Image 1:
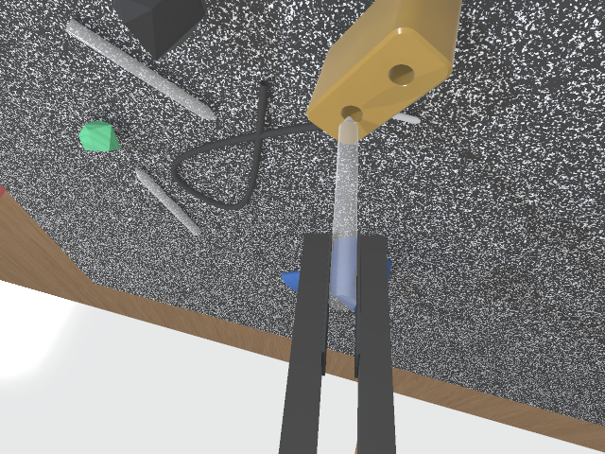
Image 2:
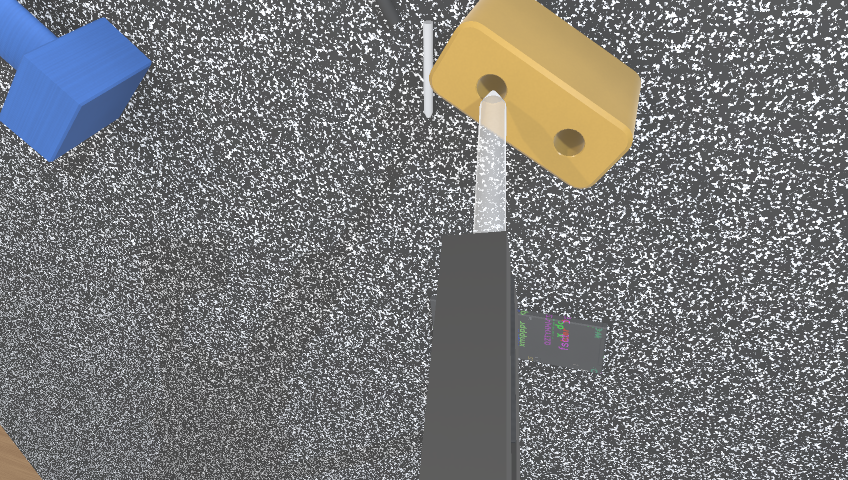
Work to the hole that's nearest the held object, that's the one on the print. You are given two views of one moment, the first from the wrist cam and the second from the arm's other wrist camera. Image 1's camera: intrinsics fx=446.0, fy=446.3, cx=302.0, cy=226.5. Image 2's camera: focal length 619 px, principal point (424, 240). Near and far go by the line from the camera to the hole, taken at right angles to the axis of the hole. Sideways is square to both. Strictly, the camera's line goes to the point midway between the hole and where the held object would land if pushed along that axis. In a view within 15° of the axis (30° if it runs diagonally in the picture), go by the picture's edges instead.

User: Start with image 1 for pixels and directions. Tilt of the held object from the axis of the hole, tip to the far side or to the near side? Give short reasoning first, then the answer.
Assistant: Tip at (348, 118)
50 mm back along its center line: (346, 193)
If it were straight, that would be at (322, 208)
The difference has a component of 16.5 px to the near side
At about 1.43 px/mm, that's 16.5 / 1.43 = 11.5 mm
Its back end leans asin(11.5 / 50) = 13° that way, so its tip points to the far side
Answer: Far side
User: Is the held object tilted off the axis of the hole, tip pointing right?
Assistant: No
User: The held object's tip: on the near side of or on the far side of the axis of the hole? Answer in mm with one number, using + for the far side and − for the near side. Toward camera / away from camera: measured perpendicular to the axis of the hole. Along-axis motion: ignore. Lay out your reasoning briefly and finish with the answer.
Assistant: Image 1: tip at (348, 118), hole at (352, 114)
Image 2: tip at (493, 93), hole at (491, 89)
Let g be the gap along the axis, d the offset away from image 1's camera, and s the offset to the right in image 1
s ≈ -0.9 mm
In image 1 it looks 2.0 mm out along the axis: 0.71 g + 0.7 d = 2.0
In image 2 it looks 1.2 mm across the axis (right is positive): -0.92 d + 0.38 s = 1.2
Solving: g = 4.5 mm, d = -1.7 mm
Answer: -1.7
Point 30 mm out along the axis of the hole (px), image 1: (337, 164)
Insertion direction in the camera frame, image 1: [0.26, -0.83, 0.49]
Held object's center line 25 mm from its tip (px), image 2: (492, 140)
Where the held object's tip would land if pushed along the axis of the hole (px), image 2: (496, 87)
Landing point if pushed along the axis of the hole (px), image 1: (350, 111)
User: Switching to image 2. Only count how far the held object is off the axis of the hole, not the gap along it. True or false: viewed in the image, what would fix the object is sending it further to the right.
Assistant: False
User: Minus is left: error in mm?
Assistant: 1.2 mm
